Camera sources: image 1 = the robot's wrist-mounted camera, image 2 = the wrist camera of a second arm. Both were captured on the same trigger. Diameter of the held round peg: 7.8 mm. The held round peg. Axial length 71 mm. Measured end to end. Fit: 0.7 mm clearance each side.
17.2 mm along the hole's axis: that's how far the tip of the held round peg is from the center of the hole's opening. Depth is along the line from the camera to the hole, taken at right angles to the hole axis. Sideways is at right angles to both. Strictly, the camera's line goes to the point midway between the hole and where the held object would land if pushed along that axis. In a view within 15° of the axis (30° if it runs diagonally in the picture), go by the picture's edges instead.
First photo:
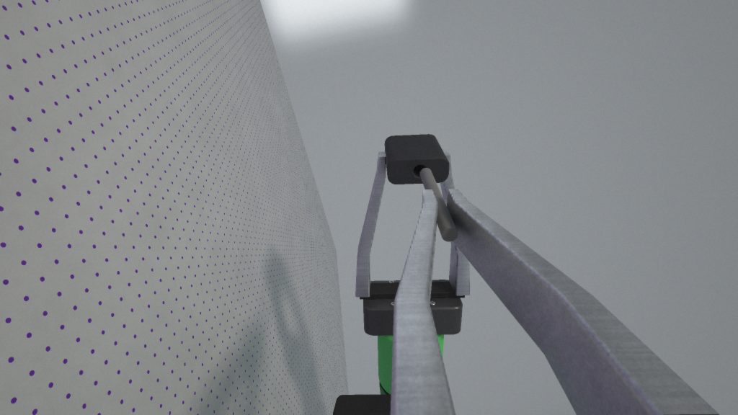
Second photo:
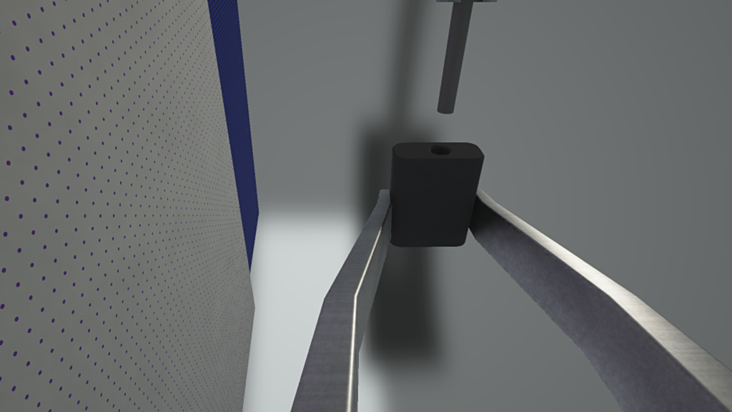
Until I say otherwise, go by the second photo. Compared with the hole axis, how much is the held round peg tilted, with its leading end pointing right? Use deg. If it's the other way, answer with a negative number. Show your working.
Leading end at (445, 111)
30 mm back along its center line: (456, 41)
If it were straight, that would be at (455, 41)
The difference has a component of 1.8 px right
At about 2.43 px/mm, that's 1.8 / 2.43 = 0.7 mm
Its rear end leans asin(0.7 / 30) = 1° that way, so its leading end points left
Answer: -1
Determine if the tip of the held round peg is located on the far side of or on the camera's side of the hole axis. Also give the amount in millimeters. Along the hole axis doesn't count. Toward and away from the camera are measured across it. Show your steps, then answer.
The second photo: leading end at (445, 111), hole at (440, 149)
The first photo: leading end at (425, 173), hole at (420, 171)
Let g be the gap along the axis, d the offset away from the second photo's camera, and s the offset to the right in the second photo
s ≈ -0.2 mm
In the second photo it looks 18.1 mm out along the axis: 0.91 g + 0.42 d = 18.1
In the first photo it looks 2.3 mm out along the axis: 0.41 g - 0.77 d + 0.48 s = 2.3
Solving: g = 17.1 mm, d = 6.0 mm
Answer: Far side, 6.0 mm
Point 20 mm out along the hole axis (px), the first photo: (423, 183)
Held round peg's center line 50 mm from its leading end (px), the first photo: (440, 212)
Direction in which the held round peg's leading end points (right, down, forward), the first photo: [-0.02, -0.50, 0.87]
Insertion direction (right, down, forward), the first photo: [0.01, -0.49, 0.87]
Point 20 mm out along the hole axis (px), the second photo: (445, 109)
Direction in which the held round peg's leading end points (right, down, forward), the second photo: [-0.03, 0.81, 0.58]
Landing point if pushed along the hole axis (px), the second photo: (440, 144)
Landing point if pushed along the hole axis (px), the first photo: (422, 163)
